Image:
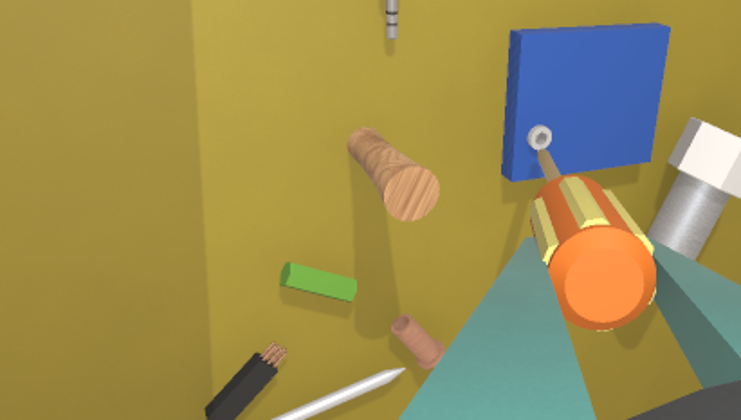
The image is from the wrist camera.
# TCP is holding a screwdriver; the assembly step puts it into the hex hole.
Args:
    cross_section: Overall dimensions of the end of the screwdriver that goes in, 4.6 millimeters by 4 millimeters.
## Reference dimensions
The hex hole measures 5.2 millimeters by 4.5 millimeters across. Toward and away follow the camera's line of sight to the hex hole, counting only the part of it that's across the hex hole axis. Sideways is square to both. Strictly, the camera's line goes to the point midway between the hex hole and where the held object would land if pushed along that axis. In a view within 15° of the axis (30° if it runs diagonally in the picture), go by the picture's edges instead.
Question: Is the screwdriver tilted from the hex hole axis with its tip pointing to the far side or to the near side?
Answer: Far side
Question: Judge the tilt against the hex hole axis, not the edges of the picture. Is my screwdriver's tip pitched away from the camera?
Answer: Yes.
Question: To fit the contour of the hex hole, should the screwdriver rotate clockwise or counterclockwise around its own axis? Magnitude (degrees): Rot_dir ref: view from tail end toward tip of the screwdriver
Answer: Hard to tell from this view: somewhere between 32.0° clockwise and 9.0° counterclockwise. I'd look again from closer, or from another side.
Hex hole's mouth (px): (541,138)
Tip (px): (542,154)
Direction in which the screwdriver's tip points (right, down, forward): [0.00, -0.25, 0.97]
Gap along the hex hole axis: 0.003 m
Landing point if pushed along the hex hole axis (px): (538,151)
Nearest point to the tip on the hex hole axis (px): (545,141)
